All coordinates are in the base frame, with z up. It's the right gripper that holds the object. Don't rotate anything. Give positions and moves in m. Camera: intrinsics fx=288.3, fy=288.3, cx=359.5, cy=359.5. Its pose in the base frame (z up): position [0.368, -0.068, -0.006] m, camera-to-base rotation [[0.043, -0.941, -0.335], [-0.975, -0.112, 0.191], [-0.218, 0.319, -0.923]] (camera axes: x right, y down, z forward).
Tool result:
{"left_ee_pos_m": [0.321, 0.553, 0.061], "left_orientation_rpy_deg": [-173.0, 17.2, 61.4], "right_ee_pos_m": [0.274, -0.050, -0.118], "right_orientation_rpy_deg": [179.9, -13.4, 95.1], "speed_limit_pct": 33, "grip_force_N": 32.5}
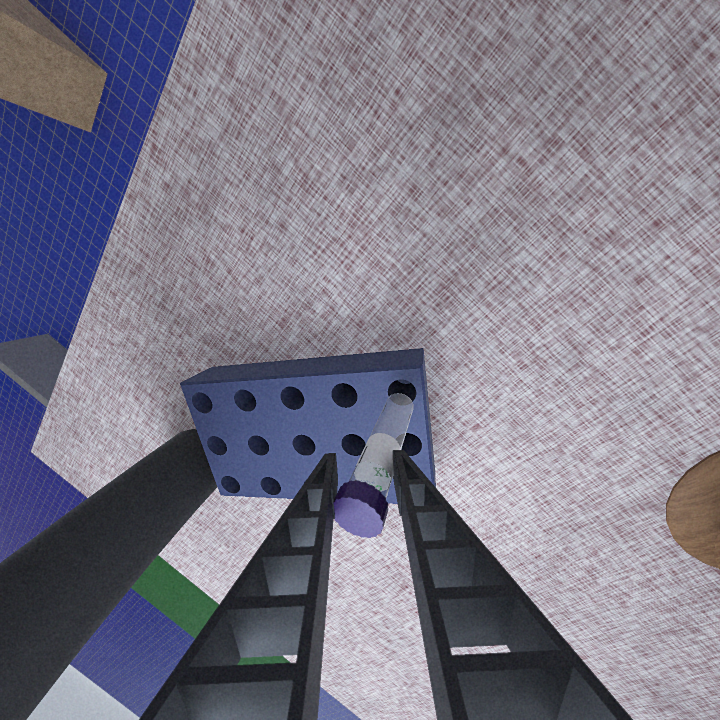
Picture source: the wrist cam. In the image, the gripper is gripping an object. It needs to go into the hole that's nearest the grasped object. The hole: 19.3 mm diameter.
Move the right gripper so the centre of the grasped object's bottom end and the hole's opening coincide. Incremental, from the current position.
[0.004, 0.000, -0.009]
